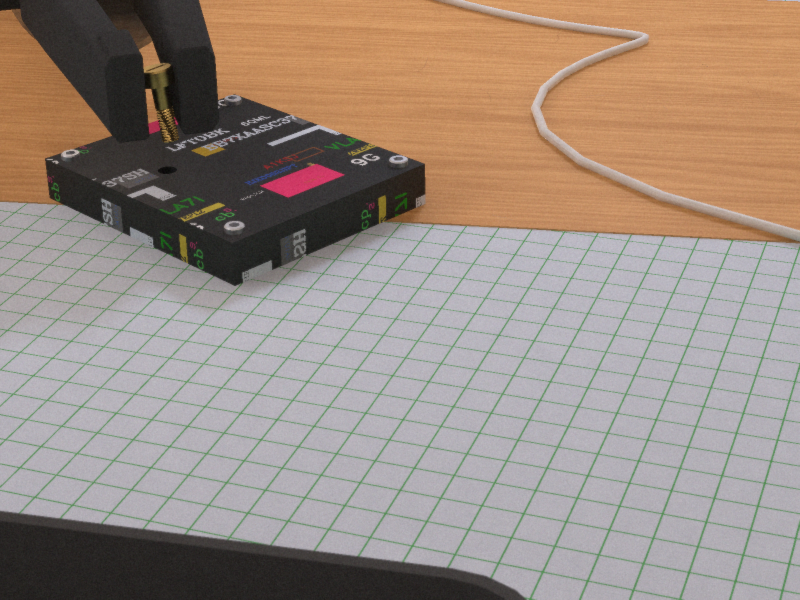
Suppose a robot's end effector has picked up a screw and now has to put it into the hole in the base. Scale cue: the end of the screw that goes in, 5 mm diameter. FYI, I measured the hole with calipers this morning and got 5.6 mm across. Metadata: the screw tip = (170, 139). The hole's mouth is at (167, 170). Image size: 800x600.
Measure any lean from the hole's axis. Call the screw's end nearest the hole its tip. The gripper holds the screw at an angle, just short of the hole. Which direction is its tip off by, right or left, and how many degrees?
Right, 7.0 degrees

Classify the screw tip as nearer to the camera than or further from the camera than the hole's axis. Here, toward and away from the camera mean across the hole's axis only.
nearer

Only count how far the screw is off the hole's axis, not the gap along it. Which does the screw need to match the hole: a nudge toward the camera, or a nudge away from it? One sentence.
It needs a nudge away from the camera.
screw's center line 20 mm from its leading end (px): (156, 72)
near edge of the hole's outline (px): (167, 173)
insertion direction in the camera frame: [0.01, 0.89, 0.46]
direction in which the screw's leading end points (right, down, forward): [0.15, 0.91, 0.39]
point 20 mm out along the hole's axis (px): (161, 105)
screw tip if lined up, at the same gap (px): (163, 129)
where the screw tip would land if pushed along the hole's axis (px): (174, 181)
